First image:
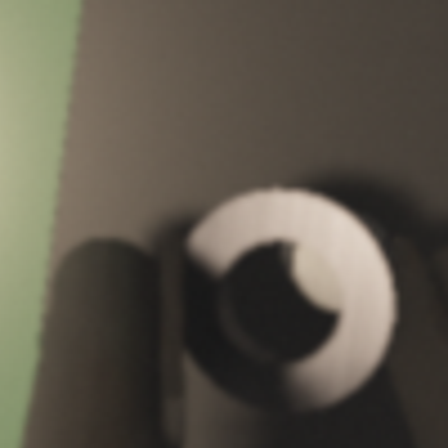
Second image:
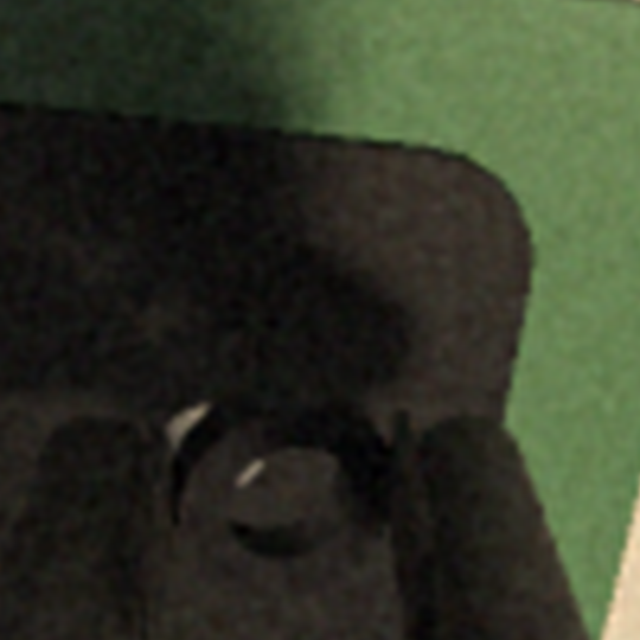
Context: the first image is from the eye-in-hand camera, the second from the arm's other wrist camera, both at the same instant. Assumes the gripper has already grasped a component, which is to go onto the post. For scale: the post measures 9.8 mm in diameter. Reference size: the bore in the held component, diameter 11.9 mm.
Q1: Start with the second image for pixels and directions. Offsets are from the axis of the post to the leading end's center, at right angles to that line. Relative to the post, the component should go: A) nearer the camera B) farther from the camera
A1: B
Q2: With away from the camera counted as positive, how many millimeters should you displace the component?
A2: 3 mm
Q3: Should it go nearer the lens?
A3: No
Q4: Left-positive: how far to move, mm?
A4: 6 mm
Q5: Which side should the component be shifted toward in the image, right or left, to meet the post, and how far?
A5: Left, 6 mm
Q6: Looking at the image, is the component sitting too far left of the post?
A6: No
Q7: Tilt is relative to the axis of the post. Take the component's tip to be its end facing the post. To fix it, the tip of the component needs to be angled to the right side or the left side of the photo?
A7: It needs to be angled to the right side.
